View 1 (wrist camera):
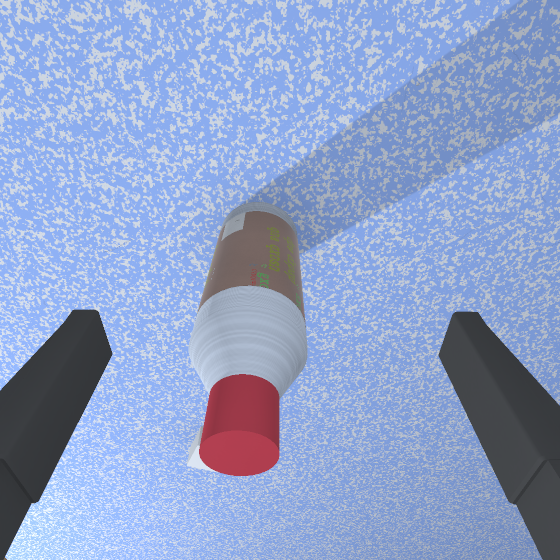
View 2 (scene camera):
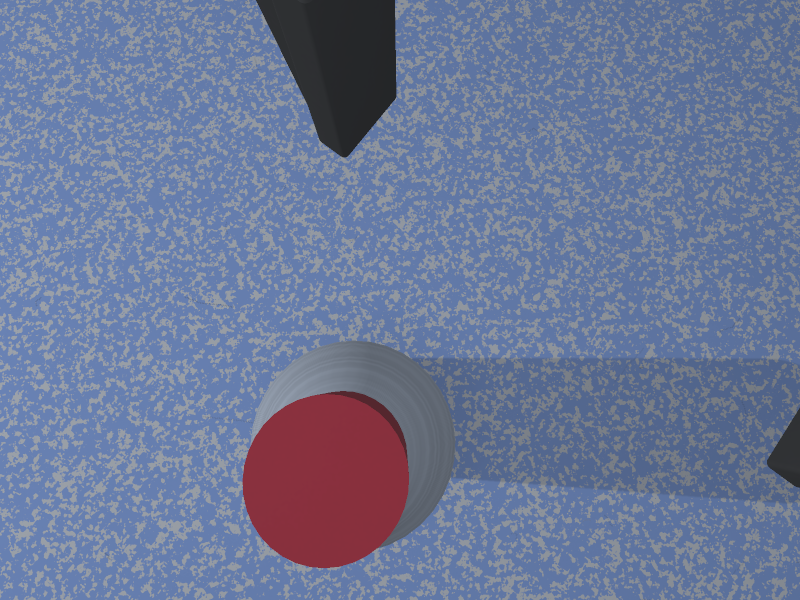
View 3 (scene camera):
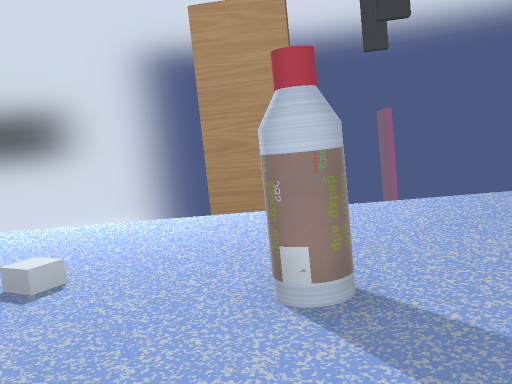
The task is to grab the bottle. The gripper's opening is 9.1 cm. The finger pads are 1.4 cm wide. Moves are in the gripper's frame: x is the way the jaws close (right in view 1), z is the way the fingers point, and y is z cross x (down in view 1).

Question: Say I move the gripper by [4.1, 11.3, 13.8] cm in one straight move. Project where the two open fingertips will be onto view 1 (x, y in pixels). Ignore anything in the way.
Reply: [269, 320] and [392, 321]

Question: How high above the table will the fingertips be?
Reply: 2.0 cm

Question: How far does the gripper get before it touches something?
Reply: About 5.7 cm

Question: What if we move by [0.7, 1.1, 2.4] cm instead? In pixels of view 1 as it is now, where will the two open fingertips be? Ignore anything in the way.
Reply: [160, 308] and [429, 309]
